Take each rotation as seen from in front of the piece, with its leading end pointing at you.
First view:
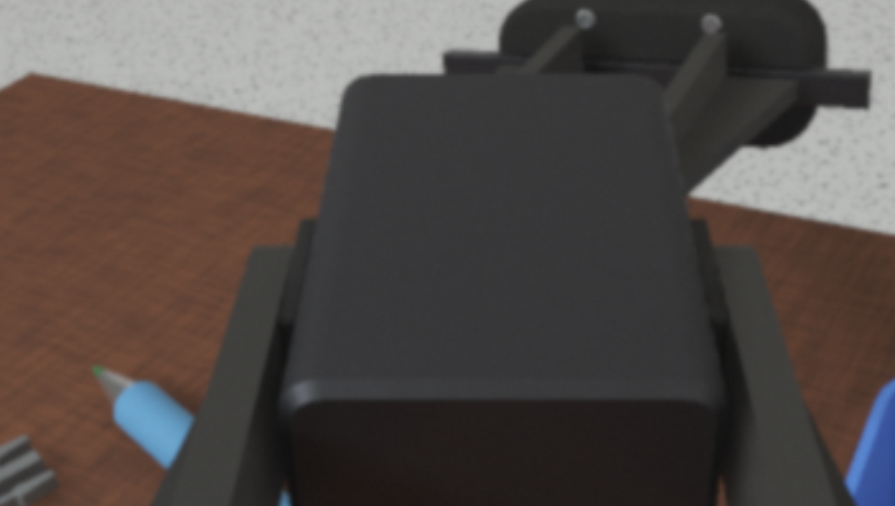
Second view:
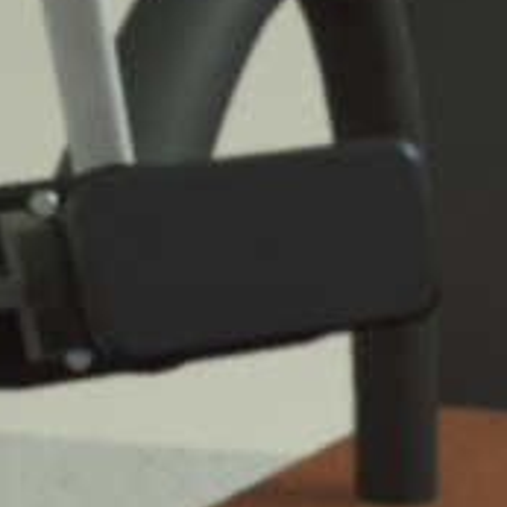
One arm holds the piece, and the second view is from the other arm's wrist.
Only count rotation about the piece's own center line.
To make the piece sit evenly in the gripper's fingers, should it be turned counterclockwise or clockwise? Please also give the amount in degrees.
0°
